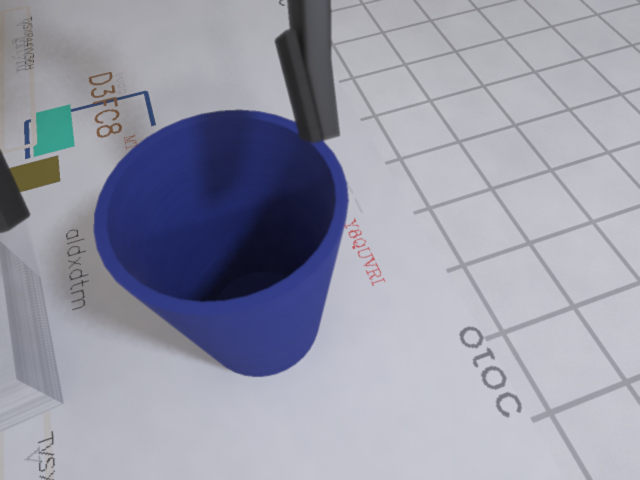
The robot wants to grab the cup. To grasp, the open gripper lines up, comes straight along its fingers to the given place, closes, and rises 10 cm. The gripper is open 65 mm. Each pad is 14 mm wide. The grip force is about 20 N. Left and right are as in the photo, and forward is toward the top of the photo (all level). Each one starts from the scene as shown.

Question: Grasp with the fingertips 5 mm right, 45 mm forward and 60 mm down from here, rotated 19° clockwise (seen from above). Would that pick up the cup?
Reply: No

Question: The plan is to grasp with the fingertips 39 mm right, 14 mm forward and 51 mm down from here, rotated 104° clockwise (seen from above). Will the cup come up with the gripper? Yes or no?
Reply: No

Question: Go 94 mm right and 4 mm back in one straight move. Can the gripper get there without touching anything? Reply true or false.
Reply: true

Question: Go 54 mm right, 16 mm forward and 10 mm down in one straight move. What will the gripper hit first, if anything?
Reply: Nothing
